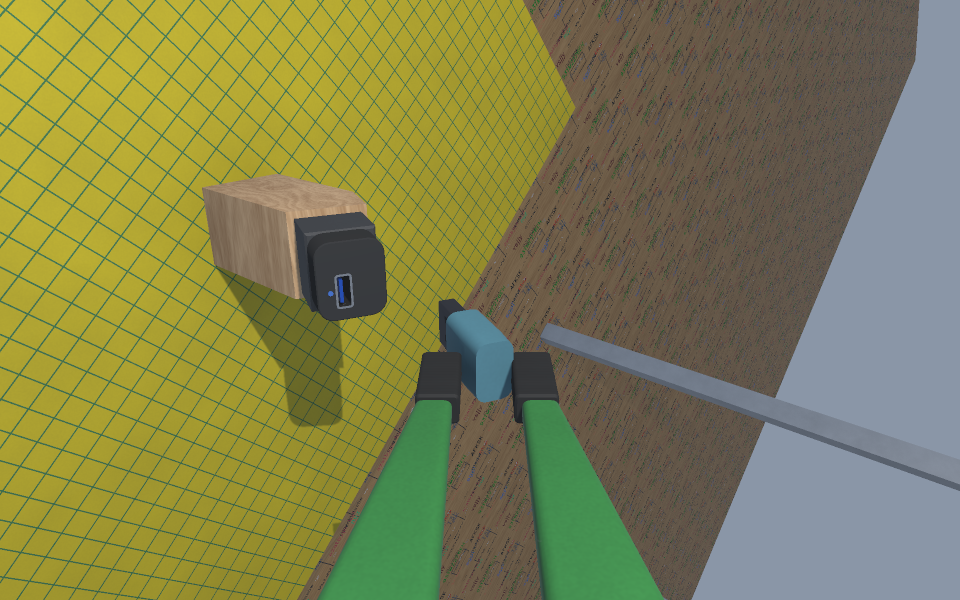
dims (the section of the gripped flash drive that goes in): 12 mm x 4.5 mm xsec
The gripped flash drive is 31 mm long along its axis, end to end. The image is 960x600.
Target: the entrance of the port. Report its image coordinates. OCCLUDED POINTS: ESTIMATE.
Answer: (344, 291)
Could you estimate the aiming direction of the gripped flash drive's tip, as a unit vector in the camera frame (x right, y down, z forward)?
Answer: [-0.39, -0.35, 0.85]
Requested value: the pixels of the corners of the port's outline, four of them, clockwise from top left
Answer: (336, 277), (349, 275), (351, 305), (339, 307)
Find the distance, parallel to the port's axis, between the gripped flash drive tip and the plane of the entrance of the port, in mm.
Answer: 88 mm
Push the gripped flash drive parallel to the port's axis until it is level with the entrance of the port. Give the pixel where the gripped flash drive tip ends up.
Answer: (363, 232)
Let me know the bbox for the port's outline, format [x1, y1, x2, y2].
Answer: [336, 275, 351, 307]
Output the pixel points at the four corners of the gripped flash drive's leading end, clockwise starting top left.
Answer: (438, 300), (454, 297), (454, 338), (439, 341)
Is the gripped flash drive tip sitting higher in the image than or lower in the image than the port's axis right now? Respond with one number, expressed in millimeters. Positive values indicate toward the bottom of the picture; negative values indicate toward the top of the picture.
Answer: -23
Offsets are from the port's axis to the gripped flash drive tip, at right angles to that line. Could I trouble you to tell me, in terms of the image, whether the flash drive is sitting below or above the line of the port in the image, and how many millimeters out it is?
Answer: Above, 23 mm
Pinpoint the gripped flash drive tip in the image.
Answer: (446, 319)
